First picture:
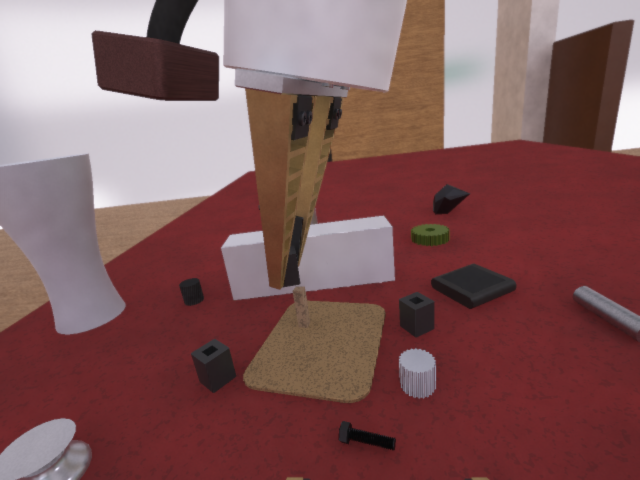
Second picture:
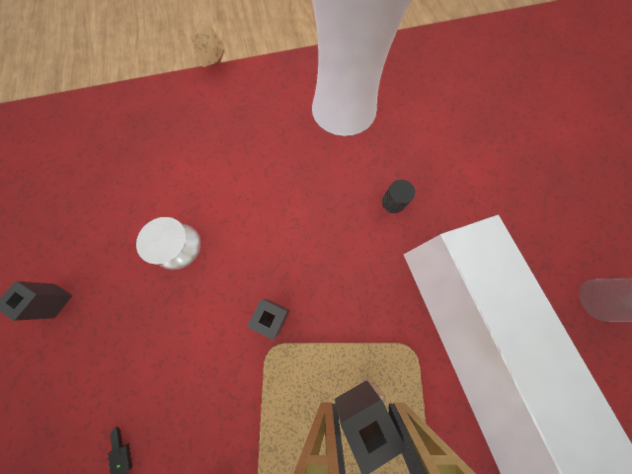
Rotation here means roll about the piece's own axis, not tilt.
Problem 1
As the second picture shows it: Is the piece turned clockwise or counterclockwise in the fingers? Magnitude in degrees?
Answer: 26° counterclockwise
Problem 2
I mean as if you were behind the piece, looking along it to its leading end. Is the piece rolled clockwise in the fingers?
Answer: no
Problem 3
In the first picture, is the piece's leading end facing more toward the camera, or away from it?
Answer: away
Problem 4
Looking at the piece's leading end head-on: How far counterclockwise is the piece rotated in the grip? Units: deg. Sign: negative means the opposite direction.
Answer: -26
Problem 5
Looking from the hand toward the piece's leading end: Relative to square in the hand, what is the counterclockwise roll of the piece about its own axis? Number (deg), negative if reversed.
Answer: 26
